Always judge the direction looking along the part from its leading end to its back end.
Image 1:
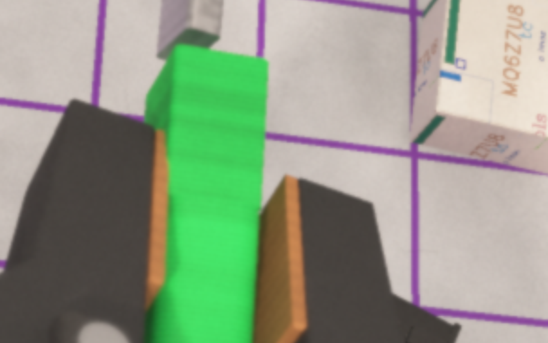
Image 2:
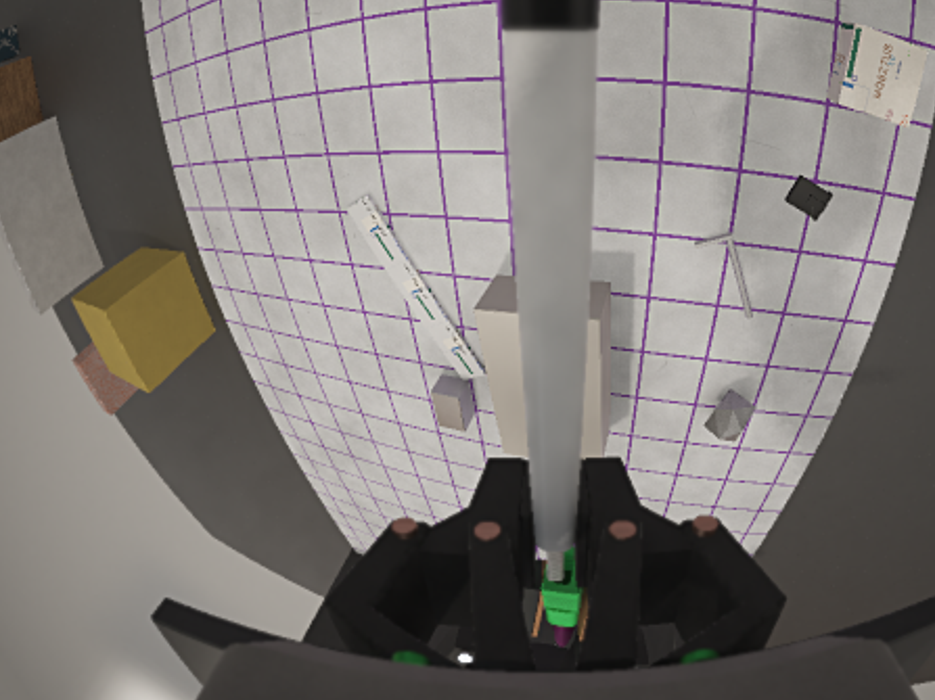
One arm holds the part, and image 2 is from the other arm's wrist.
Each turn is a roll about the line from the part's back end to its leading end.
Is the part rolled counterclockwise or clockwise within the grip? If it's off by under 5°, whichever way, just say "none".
clockwise

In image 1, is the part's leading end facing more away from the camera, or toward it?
away

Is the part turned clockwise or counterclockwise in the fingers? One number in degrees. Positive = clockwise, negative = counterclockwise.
6
